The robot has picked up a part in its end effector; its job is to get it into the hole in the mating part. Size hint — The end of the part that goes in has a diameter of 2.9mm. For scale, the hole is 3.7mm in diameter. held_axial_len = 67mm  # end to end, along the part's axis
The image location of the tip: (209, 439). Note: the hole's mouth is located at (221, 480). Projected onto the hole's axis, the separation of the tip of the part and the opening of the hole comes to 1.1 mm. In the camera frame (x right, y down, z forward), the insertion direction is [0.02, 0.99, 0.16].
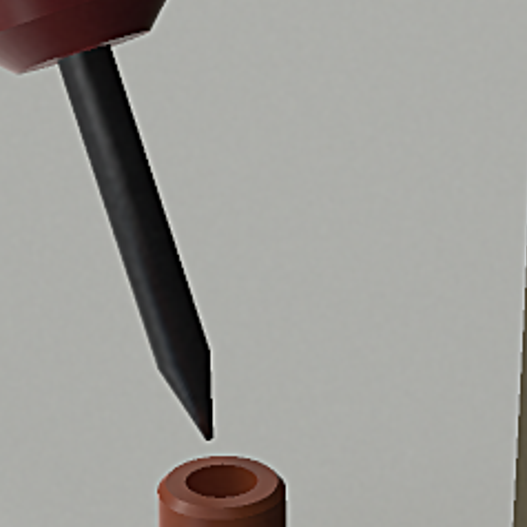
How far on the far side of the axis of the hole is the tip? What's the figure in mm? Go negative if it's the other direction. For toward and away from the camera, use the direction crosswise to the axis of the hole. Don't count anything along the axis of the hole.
2
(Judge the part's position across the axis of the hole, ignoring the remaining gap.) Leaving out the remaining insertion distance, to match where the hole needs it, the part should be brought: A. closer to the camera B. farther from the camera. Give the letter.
A
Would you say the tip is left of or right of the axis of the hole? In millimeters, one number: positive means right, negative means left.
-1
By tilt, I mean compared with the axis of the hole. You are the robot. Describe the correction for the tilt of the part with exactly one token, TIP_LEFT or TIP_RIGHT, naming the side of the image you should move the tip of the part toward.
TIP_LEFT
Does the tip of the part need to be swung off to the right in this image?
No.
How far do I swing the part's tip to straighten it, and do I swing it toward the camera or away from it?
9°, away from the camera
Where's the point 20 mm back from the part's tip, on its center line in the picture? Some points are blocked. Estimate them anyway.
(90, 73)
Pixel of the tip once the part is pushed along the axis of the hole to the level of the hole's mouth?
(210, 459)
